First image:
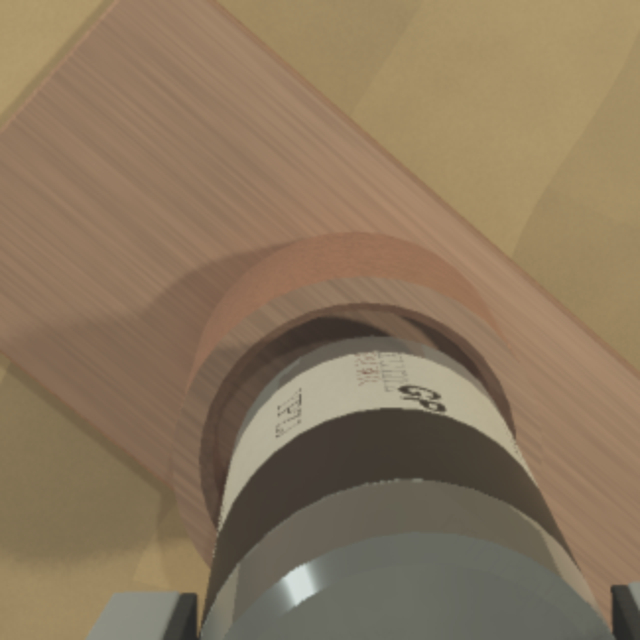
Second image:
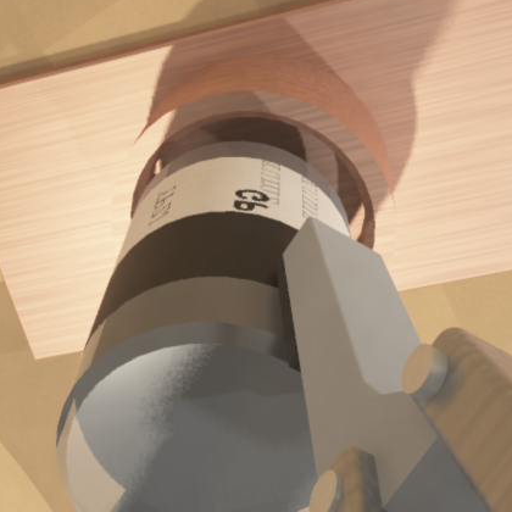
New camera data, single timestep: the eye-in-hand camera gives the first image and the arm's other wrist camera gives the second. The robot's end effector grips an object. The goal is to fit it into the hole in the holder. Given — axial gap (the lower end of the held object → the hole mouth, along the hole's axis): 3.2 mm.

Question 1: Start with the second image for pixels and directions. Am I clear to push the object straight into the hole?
Not yet. Swing the object's tail end 3.5° left, pivoting on its leading end. Move the object 0.2 cm right and 0.1 cm to the near side. Then push it straight in.
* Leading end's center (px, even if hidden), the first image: x=372, y=472
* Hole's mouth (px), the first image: x=360, y=458
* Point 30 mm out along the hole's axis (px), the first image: x=372, y=563
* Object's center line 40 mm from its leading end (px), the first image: x=393, y=613
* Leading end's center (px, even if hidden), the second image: x=241, y=237
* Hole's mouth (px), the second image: x=250, y=227
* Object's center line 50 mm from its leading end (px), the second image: x=223, y=389
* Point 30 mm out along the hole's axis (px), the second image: x=234, y=300
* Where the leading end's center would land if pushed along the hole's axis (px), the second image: x=242, y=231
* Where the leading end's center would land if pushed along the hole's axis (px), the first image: x=370, y=463
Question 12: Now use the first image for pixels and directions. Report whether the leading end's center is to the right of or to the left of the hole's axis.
Right
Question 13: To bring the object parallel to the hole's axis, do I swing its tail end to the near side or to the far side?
Far side
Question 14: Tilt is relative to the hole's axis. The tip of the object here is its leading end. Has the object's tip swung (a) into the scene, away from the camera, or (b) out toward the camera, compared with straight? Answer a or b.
a
